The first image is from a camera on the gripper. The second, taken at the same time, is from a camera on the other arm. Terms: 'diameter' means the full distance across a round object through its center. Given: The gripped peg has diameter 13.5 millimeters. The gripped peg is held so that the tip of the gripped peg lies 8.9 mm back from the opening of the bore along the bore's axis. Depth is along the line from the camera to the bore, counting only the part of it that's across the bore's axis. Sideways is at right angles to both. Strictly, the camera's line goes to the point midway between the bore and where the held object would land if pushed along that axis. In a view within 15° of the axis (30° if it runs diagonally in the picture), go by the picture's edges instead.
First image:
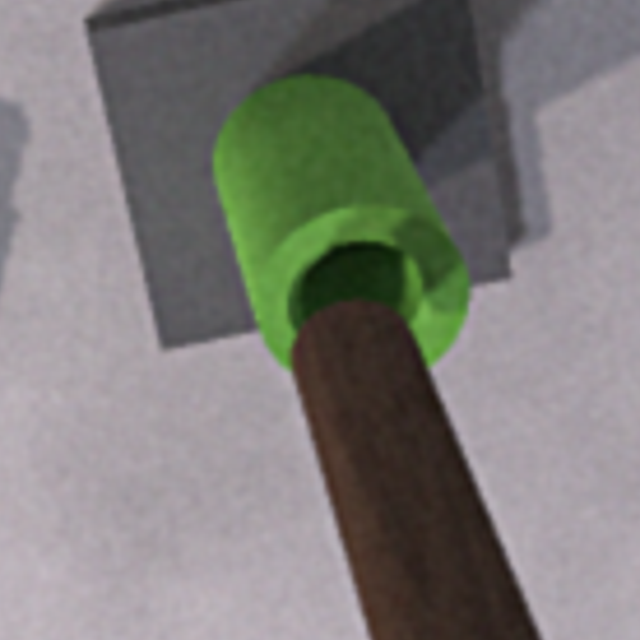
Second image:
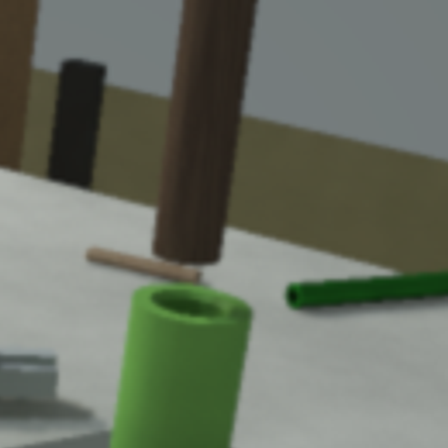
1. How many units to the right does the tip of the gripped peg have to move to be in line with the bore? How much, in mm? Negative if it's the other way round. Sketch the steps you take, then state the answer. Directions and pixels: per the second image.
Tip at (185, 255), bore at (192, 303)
Gap along the axis ≈ 8.9 mm
Pushed straight in, it lands at (179, 298)
Its miss has a component of 13.9 px to the left
Scale that way ≈ 5.21 px/mm
Offset = 13.9 / 5.21 = 2.7 mm
Answer: 2.7
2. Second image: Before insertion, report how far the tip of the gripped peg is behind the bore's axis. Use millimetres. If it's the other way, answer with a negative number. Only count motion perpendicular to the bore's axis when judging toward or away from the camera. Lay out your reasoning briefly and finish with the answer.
The second image: tip at (185, 255), bore at (192, 303)
The first image: tip at (353, 355), bore at (362, 301)
Let g be the gap along the axis, d the offset away from the second image's camera, and s the offset to the right in the second image
s ≈ -2.7 mm
In the second image it looks 8.9 mm out along the axis: 0.95 g + 0.3 d = 8.9
In the first image it looks 5.0 mm out along the axis: 0.52 g - 0.69 d - 0.51 s = 5.0
Solving: g = 8.9 mm, d = 1.5 mm
Answer: 1.5
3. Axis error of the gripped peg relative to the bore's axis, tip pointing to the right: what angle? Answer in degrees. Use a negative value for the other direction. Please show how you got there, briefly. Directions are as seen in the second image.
Tip at (185, 255)
30 mm back along its center line: (206, 102)
If it were straight, that would be at (209, 102)
The difference has a component of 2.8 px to the left
At about 5.4 px/mm, that's 2.8 / 5.4 = 0.5 mm
Its tail end leans asin(0.5 / 30) = 1° that way, so its tip points to the right
Answer: 1
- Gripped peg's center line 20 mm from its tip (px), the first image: (393, 466)
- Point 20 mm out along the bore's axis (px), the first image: (403, 400)
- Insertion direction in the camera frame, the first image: [0.01, -0.37, 0.93]
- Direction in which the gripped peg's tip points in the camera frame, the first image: [0.02, -0.38, 0.92]
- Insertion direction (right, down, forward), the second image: [-0.10, 0.93, 0.34]
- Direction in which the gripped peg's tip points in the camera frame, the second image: [-0.09, 0.94, 0.34]
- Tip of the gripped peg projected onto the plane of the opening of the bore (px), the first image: (337, 313)
